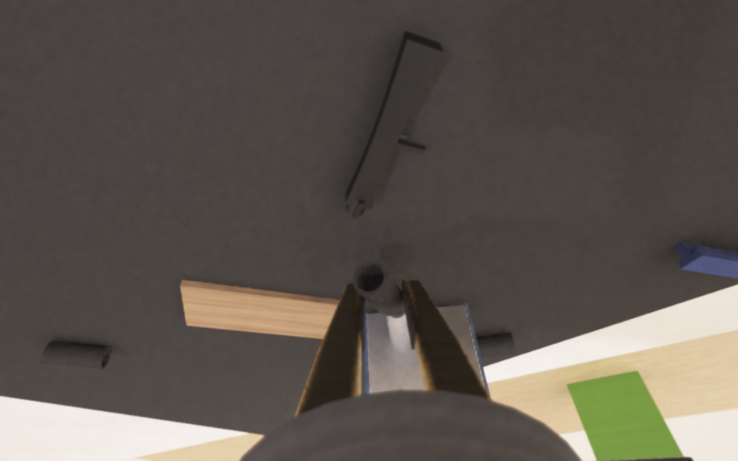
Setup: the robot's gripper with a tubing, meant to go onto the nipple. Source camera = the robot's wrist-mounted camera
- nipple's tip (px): (396, 310)
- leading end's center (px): (390, 300)
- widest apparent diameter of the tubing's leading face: 31 px
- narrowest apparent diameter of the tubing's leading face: 29 px
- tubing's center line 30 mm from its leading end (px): (369, 277)
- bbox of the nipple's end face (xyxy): [387, 302, 405, 318]
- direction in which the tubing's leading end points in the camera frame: [0.30, 0.46, 0.84]
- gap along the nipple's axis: 8.5 mm
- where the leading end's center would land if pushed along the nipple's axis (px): (391, 310)
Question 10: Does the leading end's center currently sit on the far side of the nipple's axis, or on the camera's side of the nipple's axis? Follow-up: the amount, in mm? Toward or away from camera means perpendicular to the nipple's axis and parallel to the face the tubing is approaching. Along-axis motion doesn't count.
far side, 0.5 mm
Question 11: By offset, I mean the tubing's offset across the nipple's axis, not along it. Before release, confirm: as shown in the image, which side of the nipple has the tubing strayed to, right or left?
Left
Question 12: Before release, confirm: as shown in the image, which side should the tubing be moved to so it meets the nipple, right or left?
Right
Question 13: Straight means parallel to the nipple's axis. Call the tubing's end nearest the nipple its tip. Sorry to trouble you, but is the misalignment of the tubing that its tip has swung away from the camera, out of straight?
Yes
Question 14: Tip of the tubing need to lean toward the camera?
Yes
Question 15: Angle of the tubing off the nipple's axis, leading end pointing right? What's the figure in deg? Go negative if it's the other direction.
12
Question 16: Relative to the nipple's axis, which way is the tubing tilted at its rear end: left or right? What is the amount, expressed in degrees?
left, 12 degrees
